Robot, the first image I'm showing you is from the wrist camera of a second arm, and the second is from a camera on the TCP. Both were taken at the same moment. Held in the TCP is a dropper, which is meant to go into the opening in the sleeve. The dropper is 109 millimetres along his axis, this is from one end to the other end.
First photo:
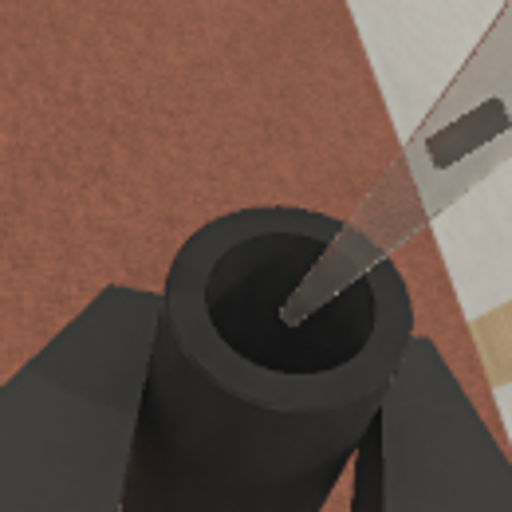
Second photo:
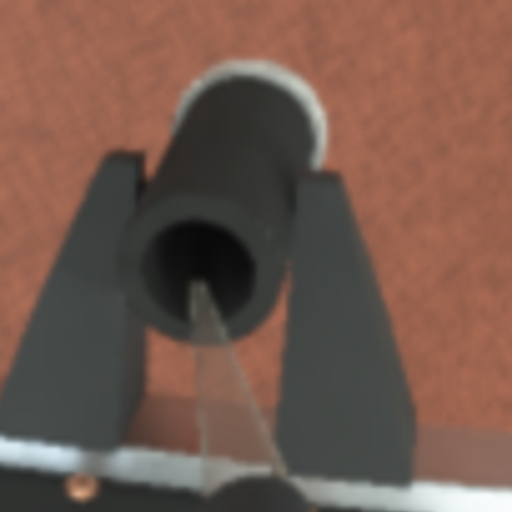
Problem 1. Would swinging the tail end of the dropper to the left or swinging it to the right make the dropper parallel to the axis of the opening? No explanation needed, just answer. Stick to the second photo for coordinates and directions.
Left

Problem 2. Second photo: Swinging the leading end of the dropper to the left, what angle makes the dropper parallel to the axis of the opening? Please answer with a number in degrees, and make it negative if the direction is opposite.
-16

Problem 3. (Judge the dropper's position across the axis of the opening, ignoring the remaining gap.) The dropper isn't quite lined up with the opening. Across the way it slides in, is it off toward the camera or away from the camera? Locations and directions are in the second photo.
away

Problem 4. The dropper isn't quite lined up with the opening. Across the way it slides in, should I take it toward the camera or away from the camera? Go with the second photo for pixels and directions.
toward
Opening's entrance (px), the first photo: [291, 300]
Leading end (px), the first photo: [289, 315]
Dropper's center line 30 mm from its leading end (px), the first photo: [465, 136]
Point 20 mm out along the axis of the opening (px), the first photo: [337, 168]
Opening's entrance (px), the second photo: [198, 272]
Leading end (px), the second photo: [197, 286]
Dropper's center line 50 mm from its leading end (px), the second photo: [249, 500]
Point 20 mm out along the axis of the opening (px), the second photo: [174, 339]
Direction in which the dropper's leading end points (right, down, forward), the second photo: [-0.17, -0.41, 0.90]
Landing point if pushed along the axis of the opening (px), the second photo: [197, 285]
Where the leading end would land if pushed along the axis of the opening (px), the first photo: [289, 317]
